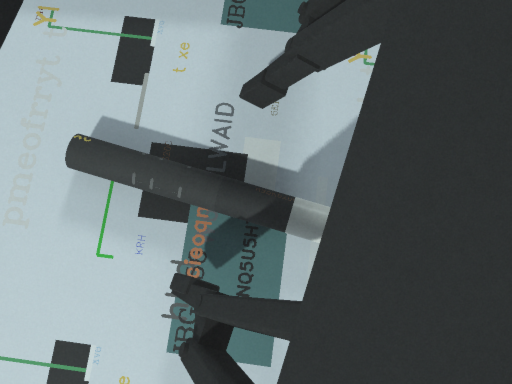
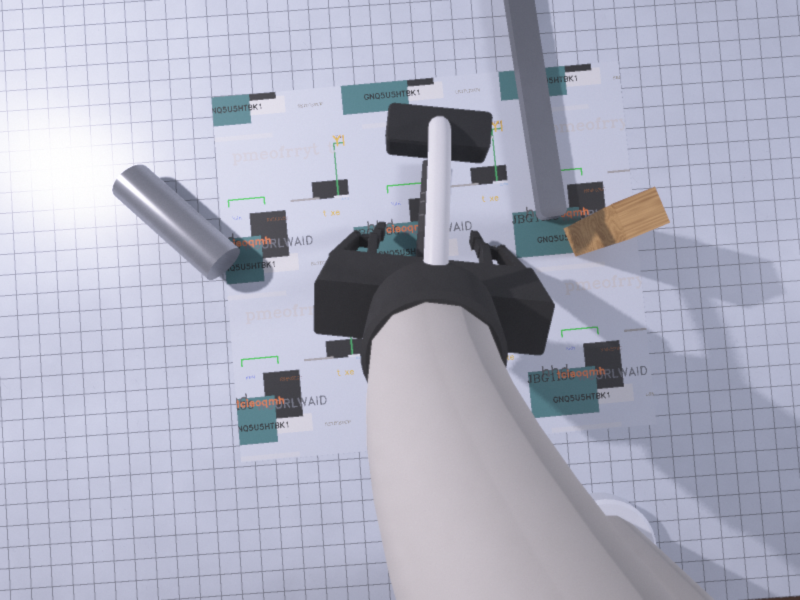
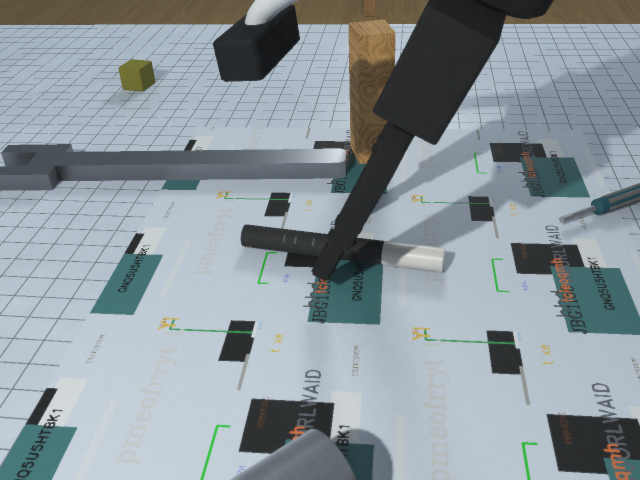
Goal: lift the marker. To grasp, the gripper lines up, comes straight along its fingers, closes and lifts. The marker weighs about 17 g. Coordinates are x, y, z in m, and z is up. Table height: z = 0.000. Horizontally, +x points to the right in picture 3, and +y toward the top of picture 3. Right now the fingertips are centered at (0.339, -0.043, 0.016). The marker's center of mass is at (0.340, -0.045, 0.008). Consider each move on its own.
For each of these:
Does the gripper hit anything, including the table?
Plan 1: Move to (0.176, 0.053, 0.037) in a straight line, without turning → No
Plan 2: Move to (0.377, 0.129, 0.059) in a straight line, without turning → Yes
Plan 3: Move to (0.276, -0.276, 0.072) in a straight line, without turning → No
